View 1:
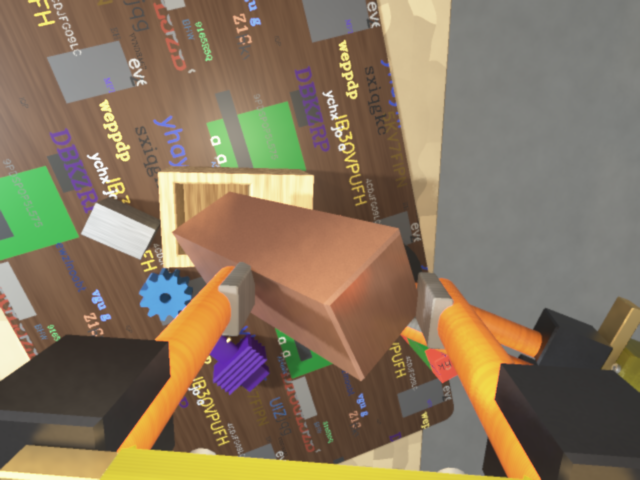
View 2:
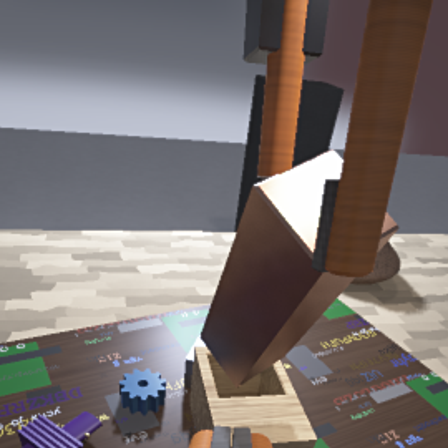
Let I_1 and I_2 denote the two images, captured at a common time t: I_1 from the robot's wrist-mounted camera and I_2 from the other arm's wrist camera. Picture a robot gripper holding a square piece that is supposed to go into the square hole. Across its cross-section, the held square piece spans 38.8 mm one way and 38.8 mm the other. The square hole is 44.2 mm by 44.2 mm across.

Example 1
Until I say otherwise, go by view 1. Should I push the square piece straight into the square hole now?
No. Swing the square piece's rear end 29° left, pivoting on its tip. Turn it 30° clockwise, as seen from its rear end. Move the square piece 2 mm left and 6 mm toward the top of the picture. Then guide it straight in.
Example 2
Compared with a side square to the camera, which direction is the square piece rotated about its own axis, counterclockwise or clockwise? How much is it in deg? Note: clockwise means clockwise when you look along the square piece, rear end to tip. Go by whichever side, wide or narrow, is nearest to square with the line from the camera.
clockwise, 32°
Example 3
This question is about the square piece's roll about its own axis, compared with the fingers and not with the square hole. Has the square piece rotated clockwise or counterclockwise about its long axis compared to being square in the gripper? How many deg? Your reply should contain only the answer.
counterclockwise, 30°
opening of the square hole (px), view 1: (214, 220)
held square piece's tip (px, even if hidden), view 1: (217, 238)
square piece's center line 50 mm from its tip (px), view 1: (267, 259)
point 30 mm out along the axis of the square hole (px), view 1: (212, 231)
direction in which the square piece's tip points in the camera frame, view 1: [-0.66, -0.20, 0.73]
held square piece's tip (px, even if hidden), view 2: (242, 348)
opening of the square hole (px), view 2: (245, 372)
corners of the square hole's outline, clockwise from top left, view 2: (206, 353), (267, 351), (286, 393), (219, 397)
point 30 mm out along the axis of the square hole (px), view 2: (252, 335)
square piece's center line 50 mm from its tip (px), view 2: (267, 307)
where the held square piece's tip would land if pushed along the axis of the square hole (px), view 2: (236, 375)
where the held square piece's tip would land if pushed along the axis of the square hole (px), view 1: (218, 229)
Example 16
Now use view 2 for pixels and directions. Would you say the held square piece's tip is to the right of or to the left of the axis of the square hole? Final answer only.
left
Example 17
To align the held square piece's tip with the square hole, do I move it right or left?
right
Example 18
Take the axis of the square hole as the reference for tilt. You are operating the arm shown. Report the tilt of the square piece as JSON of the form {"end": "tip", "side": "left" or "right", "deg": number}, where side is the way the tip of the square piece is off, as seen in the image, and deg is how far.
{"end": "tip", "side": "left", "deg": 10}
